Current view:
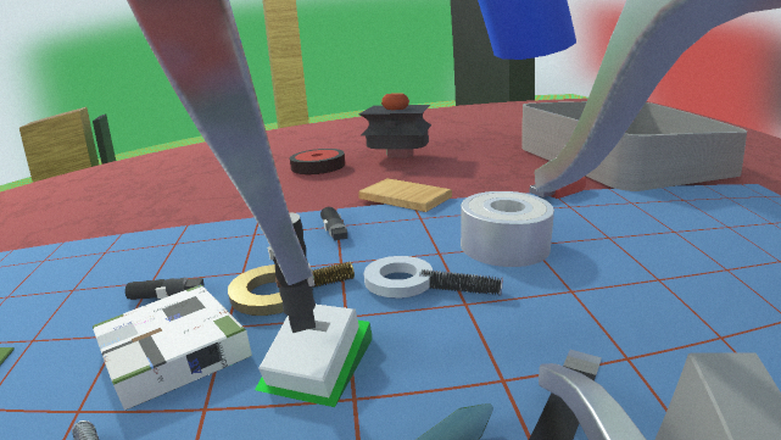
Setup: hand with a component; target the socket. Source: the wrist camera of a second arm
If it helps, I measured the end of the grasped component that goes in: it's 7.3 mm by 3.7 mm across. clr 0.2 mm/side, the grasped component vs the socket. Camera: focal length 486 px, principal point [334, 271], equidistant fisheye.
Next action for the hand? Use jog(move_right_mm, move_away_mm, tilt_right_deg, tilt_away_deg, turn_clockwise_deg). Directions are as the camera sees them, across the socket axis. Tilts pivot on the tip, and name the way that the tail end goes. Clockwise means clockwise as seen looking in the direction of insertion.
jog(4.4, 5.6, -5, -5, 36)
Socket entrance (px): [317, 325]
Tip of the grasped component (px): [303, 326]
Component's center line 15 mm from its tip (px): [295, 286]
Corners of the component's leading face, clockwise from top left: [290, 326], [313, 320], [316, 327], [292, 333]
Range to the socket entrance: 15.6 cm
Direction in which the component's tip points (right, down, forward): [0.11, 0.82, 0.56]
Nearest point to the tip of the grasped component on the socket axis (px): [313, 310]
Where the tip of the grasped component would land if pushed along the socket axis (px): [307, 341]
